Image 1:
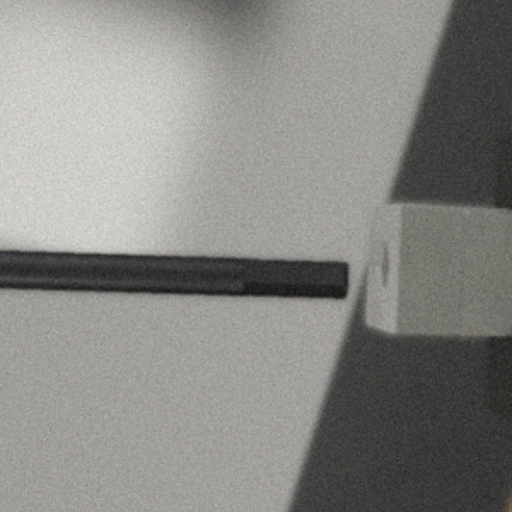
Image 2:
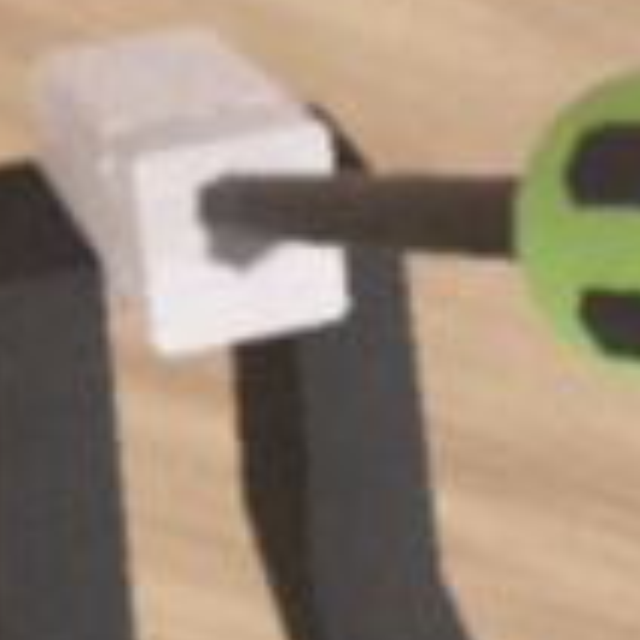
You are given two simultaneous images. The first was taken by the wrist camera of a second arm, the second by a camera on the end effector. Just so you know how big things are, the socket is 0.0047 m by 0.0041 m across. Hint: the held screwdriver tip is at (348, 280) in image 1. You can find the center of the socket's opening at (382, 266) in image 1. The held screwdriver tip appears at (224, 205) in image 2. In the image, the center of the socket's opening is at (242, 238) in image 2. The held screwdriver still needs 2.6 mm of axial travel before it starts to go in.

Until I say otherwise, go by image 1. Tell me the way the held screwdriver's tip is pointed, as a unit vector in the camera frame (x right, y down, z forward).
[1.00, 0.03, 0.01]

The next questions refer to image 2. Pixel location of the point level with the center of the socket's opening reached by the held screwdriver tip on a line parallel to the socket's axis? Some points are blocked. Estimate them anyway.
(211, 193)

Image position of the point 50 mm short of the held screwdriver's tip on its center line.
(486, 216)

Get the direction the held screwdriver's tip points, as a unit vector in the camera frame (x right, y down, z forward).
[-0.46, -0.03, 0.89]

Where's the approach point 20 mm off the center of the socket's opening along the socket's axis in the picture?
(353, 345)

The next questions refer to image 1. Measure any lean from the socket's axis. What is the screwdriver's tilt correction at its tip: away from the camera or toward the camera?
The tip needs 17° away from the camera.

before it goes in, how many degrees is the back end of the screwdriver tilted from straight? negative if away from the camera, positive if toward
-17°

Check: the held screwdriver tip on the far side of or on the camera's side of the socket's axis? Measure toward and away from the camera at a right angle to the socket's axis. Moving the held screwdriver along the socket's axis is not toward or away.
far side

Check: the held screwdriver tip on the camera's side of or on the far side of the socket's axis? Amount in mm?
far side, 3.3 mm

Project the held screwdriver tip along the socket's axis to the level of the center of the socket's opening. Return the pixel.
(373, 281)

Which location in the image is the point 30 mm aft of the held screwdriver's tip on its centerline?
(44, 270)
